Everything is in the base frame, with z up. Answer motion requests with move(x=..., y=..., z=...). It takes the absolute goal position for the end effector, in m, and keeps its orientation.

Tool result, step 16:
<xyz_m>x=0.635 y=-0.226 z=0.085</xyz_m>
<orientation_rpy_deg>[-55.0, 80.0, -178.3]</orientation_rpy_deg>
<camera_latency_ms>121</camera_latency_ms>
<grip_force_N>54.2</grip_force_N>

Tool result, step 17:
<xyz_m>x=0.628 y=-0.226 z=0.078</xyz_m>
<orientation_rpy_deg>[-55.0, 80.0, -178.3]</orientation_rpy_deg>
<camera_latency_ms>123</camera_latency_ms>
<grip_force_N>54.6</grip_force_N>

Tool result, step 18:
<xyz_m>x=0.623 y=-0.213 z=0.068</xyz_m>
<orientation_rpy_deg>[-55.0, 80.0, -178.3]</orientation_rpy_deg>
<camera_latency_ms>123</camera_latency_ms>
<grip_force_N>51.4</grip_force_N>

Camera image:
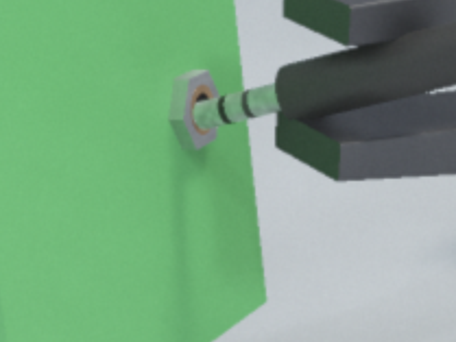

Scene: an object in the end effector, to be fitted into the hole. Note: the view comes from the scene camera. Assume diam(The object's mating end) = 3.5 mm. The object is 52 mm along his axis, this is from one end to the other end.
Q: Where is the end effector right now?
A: x=0.623 y=-0.213 z=0.068
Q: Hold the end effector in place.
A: move(x=0.623, y=-0.213, z=0.068)
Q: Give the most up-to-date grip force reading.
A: 51.4 N
